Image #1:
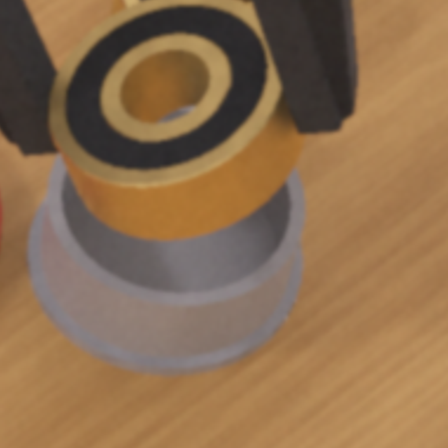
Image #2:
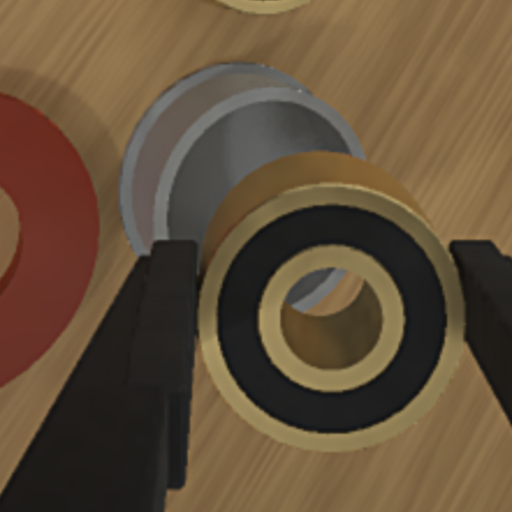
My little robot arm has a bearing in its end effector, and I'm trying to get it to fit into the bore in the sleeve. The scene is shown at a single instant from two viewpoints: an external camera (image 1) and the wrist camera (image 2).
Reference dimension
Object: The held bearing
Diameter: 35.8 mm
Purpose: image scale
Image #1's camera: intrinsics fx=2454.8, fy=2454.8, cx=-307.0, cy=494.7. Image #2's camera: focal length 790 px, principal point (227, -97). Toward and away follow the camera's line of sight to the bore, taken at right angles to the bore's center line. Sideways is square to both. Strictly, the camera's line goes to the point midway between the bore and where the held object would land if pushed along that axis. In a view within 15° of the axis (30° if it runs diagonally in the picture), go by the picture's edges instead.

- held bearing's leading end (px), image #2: (319, 270)
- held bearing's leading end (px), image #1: (187, 142)
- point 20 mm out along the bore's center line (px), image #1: (191, 120)
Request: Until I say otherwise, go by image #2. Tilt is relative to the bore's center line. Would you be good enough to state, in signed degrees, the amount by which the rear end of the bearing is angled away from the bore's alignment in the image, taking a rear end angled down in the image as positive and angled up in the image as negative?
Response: +15°
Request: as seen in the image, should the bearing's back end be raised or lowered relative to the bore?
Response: it should be raised.
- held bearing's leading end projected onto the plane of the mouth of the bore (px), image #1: (172, 217)
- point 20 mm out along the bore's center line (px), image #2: (322, 248)
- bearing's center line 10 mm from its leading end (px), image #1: (171, 101)
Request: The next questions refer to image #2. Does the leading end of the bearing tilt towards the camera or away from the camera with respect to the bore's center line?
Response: away
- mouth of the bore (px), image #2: (267, 206)
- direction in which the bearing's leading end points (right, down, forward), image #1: [0.40, 0.49, 0.78]
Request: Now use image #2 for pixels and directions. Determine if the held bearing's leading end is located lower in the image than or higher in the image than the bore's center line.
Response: lower
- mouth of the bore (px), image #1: (175, 199)
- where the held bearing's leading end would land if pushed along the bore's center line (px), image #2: (267, 226)
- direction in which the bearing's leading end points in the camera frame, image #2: [0.00, 0.00, 1.00]
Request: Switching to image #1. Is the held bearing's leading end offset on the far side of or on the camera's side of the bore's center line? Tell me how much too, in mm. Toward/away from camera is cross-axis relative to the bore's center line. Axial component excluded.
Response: 3.5 mm to the camera's side
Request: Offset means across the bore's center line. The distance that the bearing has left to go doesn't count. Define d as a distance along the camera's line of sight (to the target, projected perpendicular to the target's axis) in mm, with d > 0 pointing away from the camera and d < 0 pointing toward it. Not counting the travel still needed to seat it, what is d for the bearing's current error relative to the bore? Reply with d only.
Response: -3.5
